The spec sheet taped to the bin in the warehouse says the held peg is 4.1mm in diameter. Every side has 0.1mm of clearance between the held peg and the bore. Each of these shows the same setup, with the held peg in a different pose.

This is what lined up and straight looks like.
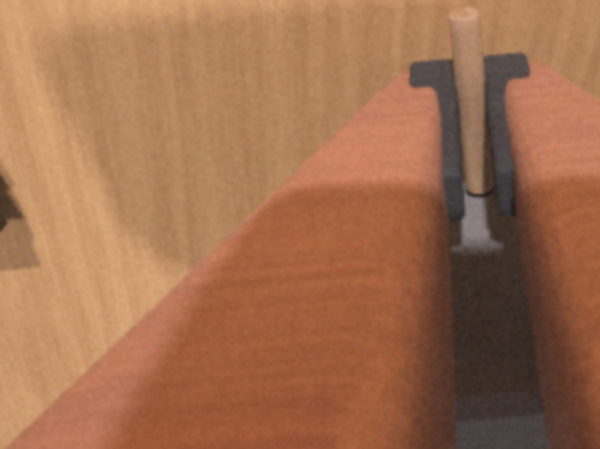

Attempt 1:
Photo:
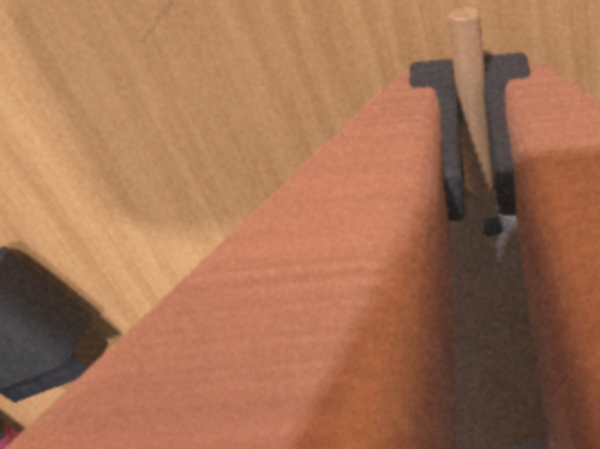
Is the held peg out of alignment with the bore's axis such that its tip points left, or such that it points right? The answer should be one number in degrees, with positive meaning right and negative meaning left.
-17
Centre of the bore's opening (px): (495, 225)

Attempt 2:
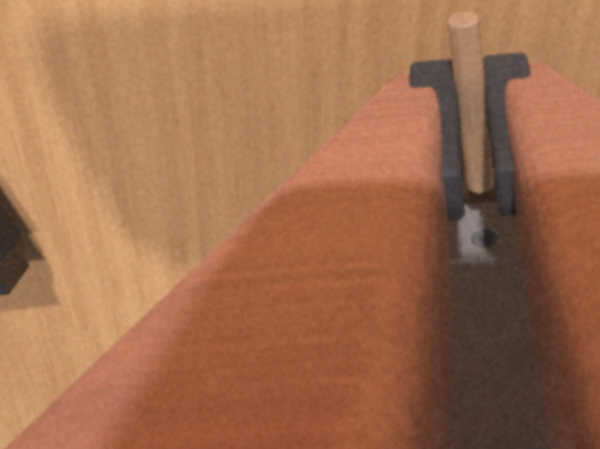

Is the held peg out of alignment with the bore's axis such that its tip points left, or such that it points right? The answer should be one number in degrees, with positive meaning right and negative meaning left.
1

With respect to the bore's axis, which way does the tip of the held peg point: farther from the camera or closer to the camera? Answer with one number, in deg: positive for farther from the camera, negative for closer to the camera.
3
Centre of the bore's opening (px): (484, 237)

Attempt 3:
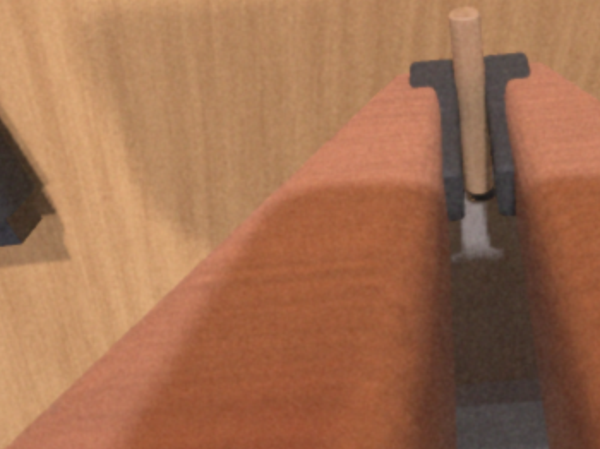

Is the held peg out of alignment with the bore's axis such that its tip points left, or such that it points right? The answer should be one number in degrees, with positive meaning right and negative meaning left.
0

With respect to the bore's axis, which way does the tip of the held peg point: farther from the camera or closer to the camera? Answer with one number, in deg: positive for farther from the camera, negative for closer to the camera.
0
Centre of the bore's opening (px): (482, 192)

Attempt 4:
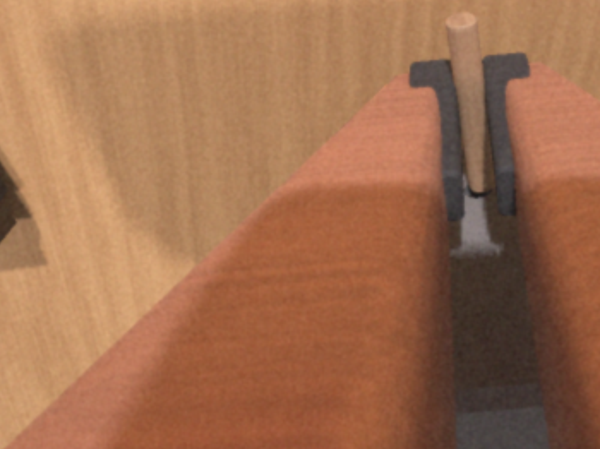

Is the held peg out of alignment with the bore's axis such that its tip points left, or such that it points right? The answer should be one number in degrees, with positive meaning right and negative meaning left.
2

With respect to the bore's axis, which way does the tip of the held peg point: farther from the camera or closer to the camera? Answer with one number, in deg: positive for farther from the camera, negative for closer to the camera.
4
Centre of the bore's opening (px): (477, 189)

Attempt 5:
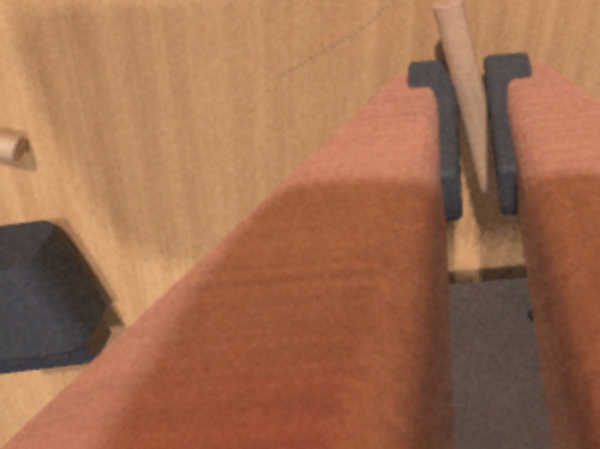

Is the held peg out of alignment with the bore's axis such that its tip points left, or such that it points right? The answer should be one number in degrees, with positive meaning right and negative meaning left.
9

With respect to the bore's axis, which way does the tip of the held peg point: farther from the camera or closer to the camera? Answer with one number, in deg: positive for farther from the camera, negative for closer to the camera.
-9
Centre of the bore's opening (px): (539, 313)

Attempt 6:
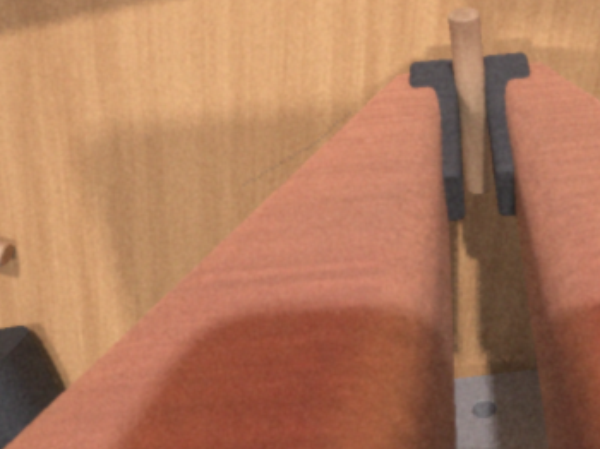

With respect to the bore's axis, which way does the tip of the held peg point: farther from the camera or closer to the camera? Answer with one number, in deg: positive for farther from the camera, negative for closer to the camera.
13
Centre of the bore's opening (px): (484, 408)
